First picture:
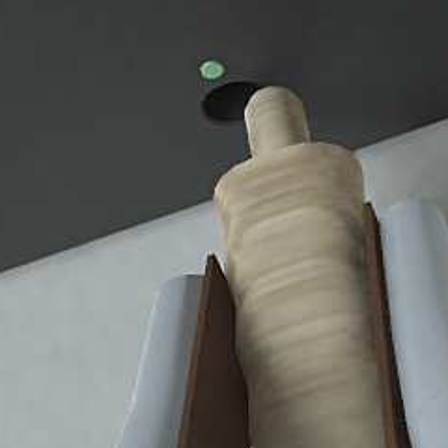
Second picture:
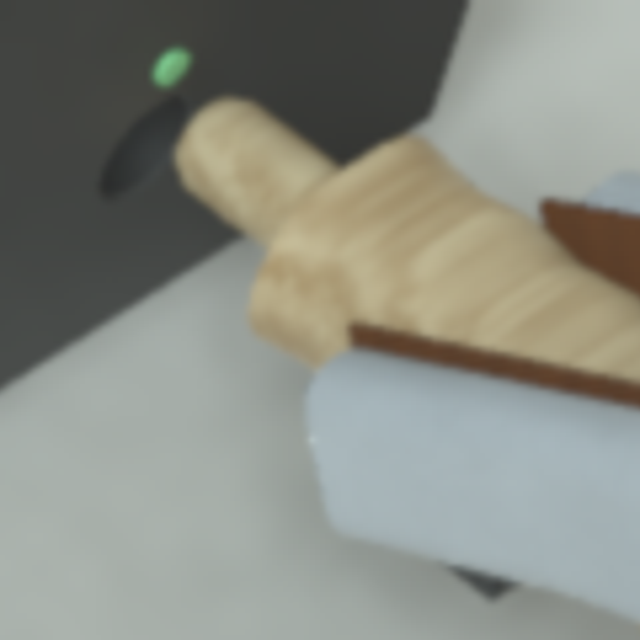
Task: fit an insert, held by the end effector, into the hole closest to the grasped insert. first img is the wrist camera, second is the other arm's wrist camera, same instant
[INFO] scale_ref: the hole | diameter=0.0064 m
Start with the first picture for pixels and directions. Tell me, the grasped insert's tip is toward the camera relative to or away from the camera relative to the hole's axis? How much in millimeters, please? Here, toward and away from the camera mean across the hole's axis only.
toward, 0.6 mm
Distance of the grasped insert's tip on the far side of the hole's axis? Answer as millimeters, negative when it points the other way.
-0.6
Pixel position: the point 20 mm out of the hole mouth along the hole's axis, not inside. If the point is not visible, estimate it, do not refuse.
(272, 285)
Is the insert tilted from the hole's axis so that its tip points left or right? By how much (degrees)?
right, 1 degree
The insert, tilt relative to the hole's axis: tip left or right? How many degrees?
right, 1 degree
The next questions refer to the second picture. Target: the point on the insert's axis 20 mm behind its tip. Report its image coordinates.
(474, 340)
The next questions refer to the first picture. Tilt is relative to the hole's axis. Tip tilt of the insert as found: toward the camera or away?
As found, the tip is tilted 4° away from the camera.
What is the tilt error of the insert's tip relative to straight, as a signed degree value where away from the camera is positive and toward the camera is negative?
+4°
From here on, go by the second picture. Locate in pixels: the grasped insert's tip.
(206, 135)
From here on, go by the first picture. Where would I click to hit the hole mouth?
(236, 104)
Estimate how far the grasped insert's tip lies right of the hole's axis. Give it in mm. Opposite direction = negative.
+3.4
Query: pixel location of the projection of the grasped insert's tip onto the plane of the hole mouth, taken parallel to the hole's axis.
(270, 93)
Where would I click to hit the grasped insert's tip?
(272, 102)
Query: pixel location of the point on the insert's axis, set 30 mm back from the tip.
(327, 381)
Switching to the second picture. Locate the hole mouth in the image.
(147, 149)
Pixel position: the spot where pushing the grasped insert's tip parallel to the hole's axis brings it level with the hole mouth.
(192, 123)
